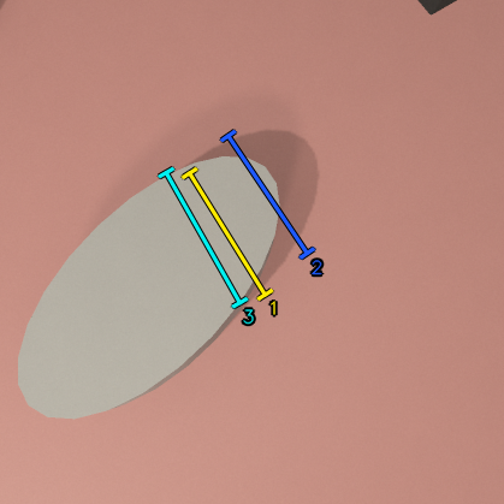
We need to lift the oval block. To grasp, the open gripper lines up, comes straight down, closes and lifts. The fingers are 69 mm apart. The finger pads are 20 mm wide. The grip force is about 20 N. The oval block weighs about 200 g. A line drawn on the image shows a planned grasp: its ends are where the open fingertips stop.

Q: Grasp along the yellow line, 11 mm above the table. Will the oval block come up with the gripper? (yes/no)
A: yes
